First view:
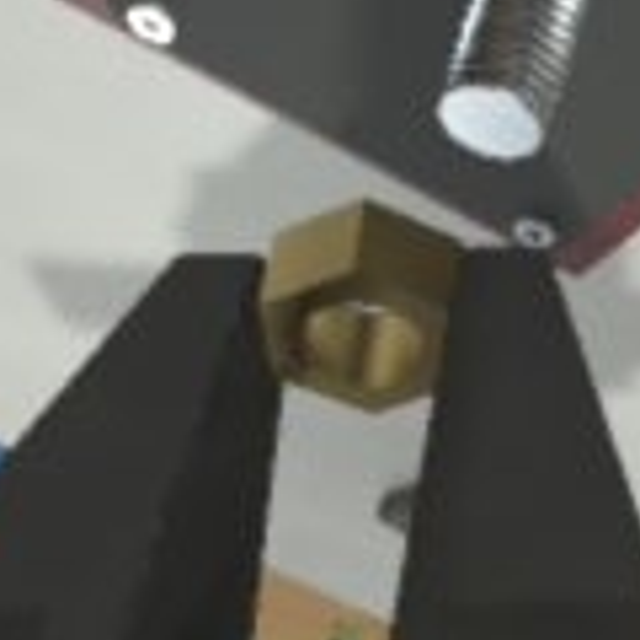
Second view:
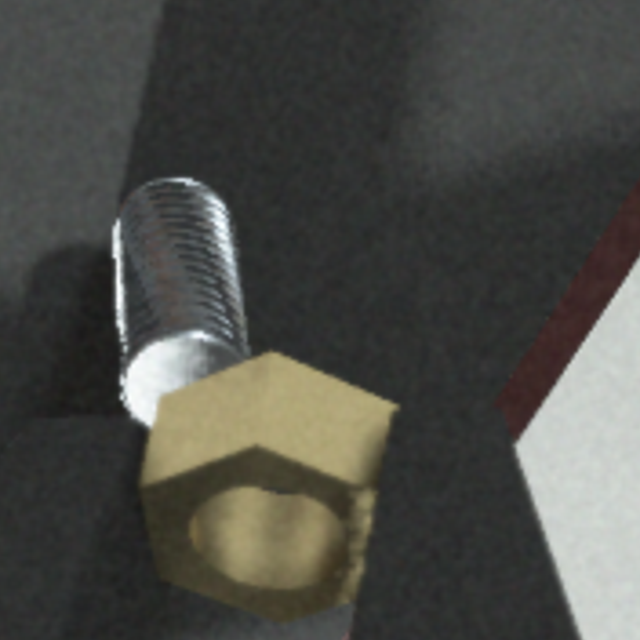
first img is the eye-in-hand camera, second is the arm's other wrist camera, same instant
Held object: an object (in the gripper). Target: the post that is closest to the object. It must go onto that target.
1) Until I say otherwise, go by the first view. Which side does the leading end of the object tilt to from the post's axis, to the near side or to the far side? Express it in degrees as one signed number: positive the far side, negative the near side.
13
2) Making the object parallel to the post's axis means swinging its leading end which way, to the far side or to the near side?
Near side
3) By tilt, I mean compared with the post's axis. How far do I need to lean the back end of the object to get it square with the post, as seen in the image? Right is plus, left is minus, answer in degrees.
-9°
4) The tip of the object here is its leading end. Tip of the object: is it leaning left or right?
Left.
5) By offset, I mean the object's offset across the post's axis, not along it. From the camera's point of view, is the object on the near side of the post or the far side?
The far side.
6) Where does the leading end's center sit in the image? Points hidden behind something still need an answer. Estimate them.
x=375, y=271
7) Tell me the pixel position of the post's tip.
x=490, y=123
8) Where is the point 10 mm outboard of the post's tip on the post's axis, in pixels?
x=458, y=214
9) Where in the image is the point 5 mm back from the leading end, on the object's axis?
x=368, y=315
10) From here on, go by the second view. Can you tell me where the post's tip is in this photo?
x=187, y=387
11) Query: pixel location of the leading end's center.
x=285, y=445
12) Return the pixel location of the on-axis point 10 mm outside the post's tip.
x=193, y=468
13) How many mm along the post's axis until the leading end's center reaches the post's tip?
14.4 mm
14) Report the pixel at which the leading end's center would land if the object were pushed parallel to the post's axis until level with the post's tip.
x=270, y=327
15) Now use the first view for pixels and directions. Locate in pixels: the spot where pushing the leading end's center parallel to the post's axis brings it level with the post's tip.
x=423, y=142
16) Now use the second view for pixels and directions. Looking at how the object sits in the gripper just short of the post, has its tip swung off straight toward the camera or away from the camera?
Its tip has swung 10° toward the camera.
